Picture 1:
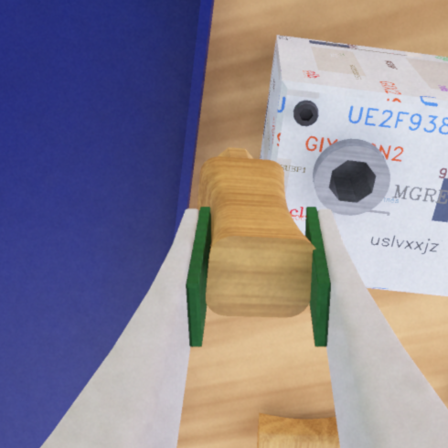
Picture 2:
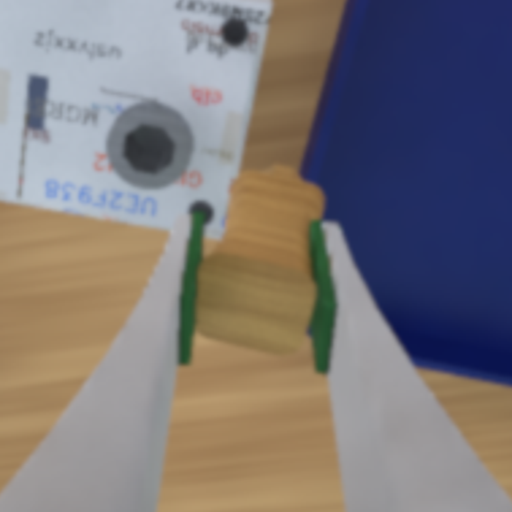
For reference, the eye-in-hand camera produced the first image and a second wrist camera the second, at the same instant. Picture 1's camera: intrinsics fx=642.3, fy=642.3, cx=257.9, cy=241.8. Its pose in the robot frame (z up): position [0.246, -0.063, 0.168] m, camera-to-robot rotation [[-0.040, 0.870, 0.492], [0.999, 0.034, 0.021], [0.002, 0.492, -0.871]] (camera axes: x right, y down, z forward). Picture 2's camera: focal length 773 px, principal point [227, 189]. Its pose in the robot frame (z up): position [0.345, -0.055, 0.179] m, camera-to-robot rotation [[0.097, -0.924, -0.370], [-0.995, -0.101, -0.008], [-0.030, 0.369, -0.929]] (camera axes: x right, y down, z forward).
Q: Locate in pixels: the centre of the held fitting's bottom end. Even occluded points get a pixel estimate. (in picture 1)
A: [234, 166]
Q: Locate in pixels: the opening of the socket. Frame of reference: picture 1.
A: [352, 181]
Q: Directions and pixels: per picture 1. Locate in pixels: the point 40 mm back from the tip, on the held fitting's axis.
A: [259, 270]
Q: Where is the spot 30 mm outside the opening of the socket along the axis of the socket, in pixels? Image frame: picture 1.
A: [375, 256]
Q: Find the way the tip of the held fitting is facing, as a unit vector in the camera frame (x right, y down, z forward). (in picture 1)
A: [-0.12, -0.48, 0.87]
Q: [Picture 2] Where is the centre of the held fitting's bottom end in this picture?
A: [280, 185]
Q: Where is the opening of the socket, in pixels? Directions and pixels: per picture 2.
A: [148, 149]
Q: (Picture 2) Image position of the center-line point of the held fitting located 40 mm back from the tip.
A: [253, 296]
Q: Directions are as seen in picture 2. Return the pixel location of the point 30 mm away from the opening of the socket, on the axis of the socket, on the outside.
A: [122, 216]
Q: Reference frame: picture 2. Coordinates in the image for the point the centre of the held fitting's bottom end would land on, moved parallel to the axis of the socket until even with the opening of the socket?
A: [280, 181]
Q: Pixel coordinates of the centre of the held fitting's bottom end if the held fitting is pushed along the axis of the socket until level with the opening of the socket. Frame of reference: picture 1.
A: [234, 161]
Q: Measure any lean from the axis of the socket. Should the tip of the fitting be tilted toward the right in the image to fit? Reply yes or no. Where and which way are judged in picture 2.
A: no
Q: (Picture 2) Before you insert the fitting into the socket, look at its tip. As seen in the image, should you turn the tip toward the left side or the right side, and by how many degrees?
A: The left side, 7 degrees
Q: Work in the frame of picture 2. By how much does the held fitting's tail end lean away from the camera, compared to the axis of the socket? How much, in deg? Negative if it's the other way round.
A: 1
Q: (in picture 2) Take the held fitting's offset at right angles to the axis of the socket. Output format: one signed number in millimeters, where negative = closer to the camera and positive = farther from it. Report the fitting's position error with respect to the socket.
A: 2.7
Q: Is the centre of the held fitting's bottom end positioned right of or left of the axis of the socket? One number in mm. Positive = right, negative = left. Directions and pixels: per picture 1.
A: -23.1
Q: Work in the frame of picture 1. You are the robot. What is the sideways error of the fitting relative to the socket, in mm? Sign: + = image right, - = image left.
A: -23.1 mm
